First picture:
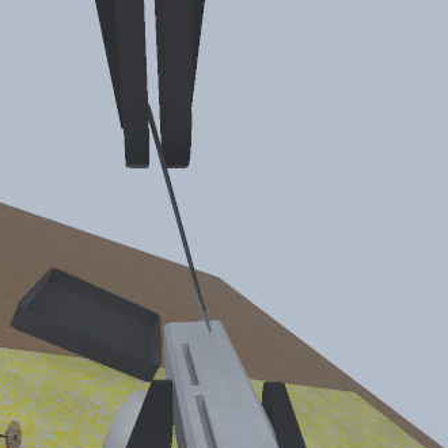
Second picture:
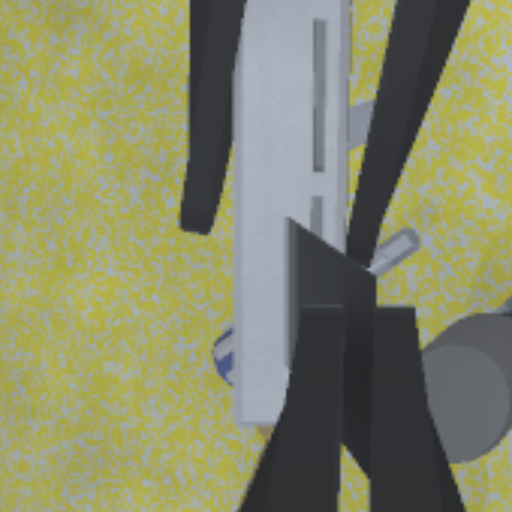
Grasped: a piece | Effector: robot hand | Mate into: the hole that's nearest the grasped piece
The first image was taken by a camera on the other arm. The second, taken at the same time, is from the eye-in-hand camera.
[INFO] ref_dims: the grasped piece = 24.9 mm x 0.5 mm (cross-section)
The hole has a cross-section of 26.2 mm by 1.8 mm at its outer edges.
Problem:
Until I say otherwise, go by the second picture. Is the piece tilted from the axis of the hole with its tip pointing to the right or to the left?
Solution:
Left

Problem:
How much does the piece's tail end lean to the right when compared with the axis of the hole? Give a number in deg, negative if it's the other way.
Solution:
13

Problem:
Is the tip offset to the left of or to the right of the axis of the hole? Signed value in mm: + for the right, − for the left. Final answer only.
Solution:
-4.4

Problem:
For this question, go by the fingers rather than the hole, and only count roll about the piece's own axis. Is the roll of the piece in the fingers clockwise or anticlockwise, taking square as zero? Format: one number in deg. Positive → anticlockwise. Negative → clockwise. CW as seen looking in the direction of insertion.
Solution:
1

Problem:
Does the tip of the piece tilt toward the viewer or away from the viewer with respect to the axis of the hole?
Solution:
Away
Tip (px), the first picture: x=205, y=320
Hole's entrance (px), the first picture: x=189, y=361
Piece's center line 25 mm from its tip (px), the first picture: x=182, y=234
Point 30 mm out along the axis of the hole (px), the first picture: x=188, y=255
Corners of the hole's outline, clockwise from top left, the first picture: x=181, y=342, x=187, y=342, x=199, y=384, x=192, y=384
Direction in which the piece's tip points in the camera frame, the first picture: [0.20, 0.82, 0.53]
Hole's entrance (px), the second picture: x=316, y=269
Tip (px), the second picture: x=286, y=290
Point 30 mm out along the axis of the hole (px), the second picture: x=307, y=330
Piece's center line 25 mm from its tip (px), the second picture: x=318, y=324
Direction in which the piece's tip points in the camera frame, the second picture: [-0.30, -0.10, 0.95]
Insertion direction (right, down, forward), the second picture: [-0.05, -0.23, 0.97]
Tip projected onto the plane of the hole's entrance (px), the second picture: x=291, y=268
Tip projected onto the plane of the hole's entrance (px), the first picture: x=205, y=360
